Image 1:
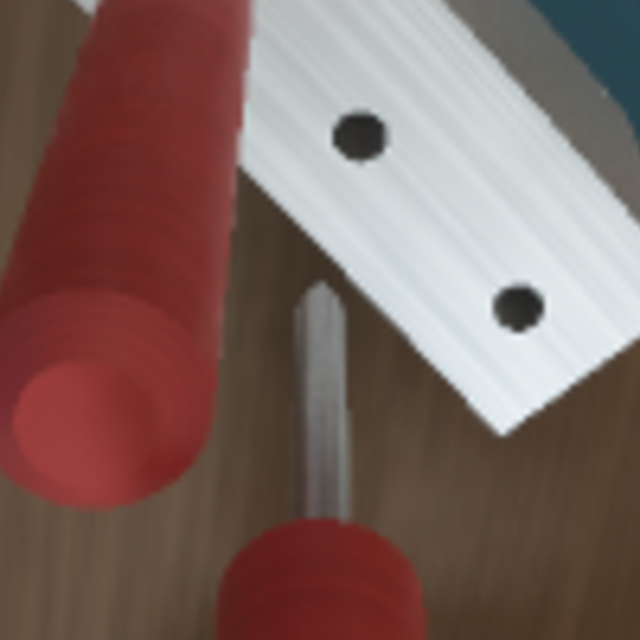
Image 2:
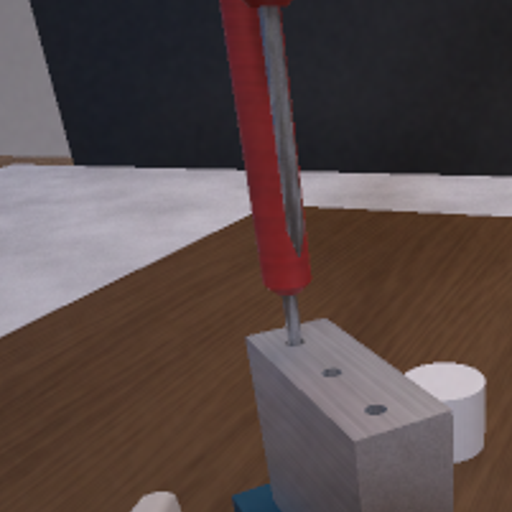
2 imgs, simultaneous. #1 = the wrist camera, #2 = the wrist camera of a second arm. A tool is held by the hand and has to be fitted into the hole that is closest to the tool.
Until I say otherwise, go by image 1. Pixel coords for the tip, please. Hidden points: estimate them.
x=319, y=286

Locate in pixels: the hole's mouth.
x=360, y=136

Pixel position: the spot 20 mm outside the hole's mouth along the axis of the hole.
x=365, y=240

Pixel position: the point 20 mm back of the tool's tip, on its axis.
x=319, y=432

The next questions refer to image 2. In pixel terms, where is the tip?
x=299, y=256

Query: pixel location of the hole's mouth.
x=331, y=372

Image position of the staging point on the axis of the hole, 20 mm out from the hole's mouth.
x=320, y=267

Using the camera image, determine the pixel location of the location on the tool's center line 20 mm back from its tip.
x=283, y=127

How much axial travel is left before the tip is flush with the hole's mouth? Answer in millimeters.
22 mm

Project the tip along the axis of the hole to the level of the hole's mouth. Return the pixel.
x=314, y=376

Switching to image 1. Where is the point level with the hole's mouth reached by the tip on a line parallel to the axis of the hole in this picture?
x=319, y=164

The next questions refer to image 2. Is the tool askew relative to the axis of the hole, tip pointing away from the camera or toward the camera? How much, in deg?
0 deg

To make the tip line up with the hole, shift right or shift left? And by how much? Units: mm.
3 mm right

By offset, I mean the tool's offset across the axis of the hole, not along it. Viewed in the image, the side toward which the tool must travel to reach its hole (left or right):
Right

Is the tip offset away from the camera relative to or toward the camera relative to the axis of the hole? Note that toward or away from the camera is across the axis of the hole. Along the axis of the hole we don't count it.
toward

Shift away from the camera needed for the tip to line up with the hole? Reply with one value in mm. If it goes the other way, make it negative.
1

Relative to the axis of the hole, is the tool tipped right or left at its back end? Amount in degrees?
0 deg
